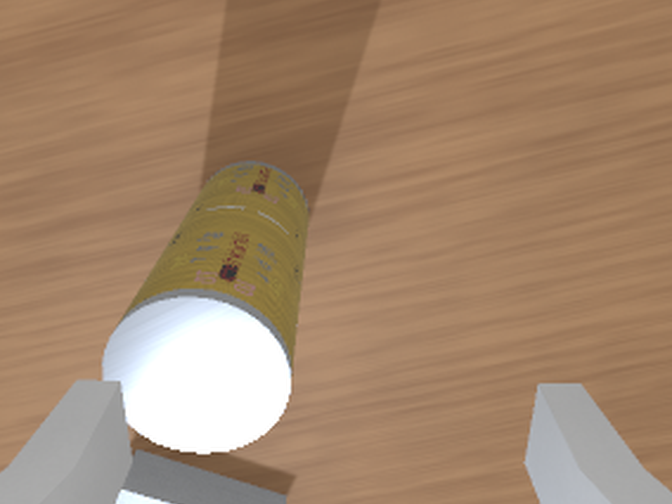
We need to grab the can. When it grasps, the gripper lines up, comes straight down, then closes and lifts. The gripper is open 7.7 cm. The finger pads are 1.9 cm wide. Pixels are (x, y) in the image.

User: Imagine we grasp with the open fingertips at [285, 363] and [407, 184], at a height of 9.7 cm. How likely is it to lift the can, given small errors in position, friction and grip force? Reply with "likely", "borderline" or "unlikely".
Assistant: unlikely
